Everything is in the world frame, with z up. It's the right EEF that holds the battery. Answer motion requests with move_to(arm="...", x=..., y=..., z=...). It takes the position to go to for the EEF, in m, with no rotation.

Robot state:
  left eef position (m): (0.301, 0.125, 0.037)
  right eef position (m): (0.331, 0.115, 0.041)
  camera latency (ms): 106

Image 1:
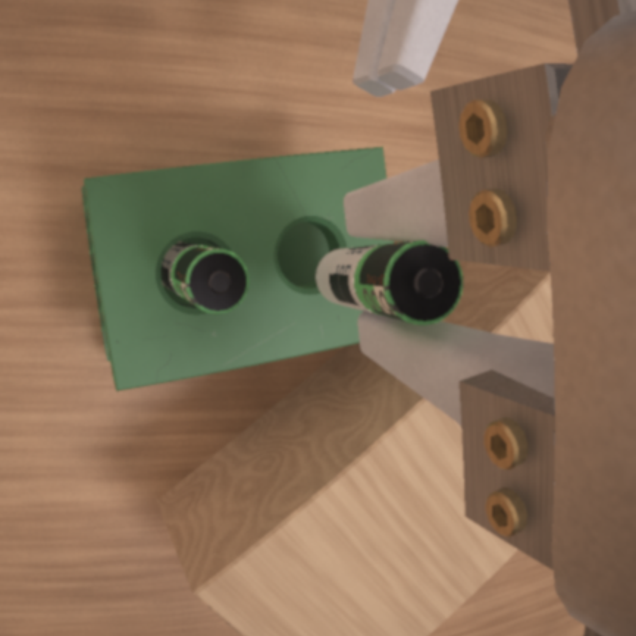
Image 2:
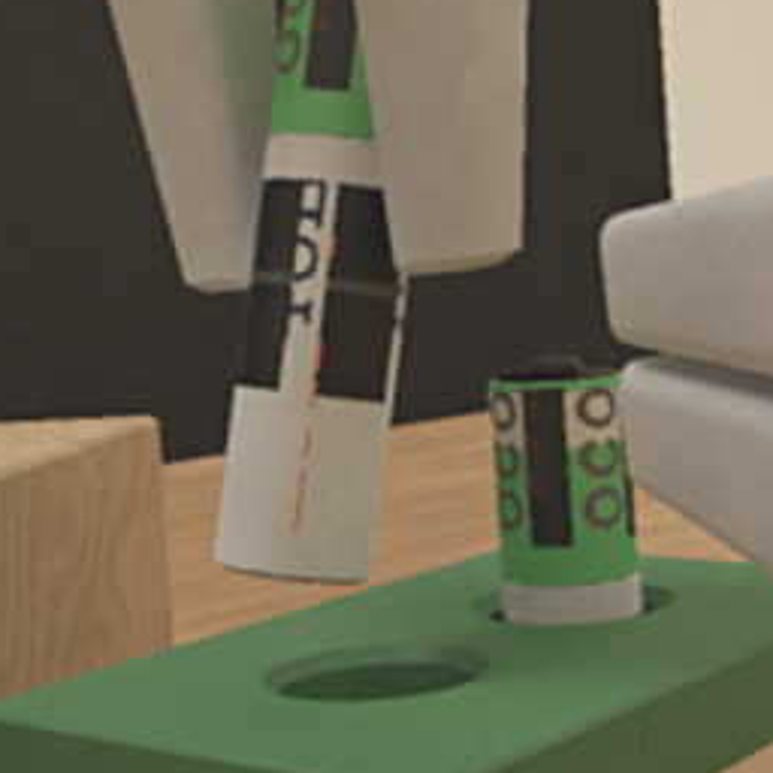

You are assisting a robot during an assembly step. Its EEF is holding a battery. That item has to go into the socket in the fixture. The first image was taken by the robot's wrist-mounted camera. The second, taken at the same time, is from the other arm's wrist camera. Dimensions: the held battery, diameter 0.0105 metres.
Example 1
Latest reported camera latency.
106 ms
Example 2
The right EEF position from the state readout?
(0.331, 0.115, 0.041)
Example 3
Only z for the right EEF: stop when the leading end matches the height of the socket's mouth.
move_to(arm="right", x=0.331, y=0.115, z=0.034)
